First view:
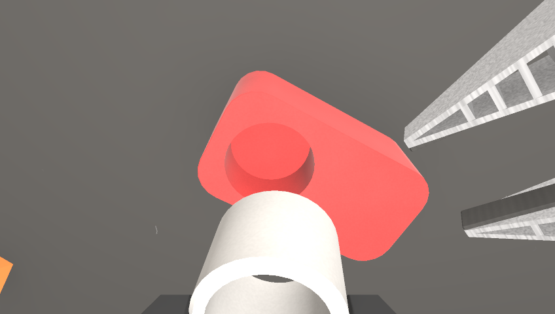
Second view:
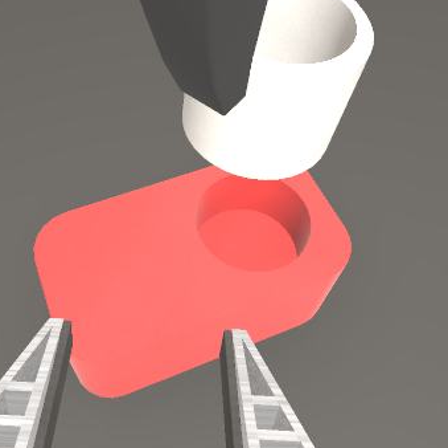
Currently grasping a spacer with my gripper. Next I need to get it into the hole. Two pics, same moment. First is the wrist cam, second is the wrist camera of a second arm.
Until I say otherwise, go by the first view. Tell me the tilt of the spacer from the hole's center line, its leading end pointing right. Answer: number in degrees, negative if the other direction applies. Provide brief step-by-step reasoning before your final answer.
Leading end at (276, 244)
20 mm back along its center line: (271, 296)
If it were straight, that would be at (276, 298)
The difference has a component of 5.6 px left
At about 4.28 px/mm, that's 5.6 / 4.28 = 1.3 mm
Its back end leans asin(1.3 / 20) = 4° that way, so its leading end points right
So: +4

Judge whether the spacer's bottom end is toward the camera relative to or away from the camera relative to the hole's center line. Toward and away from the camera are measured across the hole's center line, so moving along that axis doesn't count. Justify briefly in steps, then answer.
The first view: leading end at (276, 244), hole at (269, 165)
The second view: leading end at (255, 121), hole at (253, 219)
Let g be the gap along the axis, d the offset away from the first view's camera, and s the offset to the right in the first view
s ≈ 3.0 mm
In the first view it looks 22.3 mm out along the axis: 0.43 g + 0.9 d - 0.02 s = 22.3
In the second view it looks -5.1 mm across the axis (right is positive): -0.91 d - 0.41 s = -5.1
Solving: g = 43.1 mm, d = 4.3 mm
So: Away

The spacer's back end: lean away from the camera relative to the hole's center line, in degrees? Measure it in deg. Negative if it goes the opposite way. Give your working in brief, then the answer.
If it were straight, the spacer would be seen about 38° from end-on
It's seen about 37° from end-on
Its back end leans 38 - 37 = 1° toward the camera, so its leading end points away from the camera
So: -1
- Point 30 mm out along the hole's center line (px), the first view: (267, 207)
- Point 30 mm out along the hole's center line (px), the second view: (269, 157)
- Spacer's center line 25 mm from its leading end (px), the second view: (280, 31)
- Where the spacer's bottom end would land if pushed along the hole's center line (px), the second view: (235, 217)
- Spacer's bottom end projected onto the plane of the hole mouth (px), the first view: (276, 175)
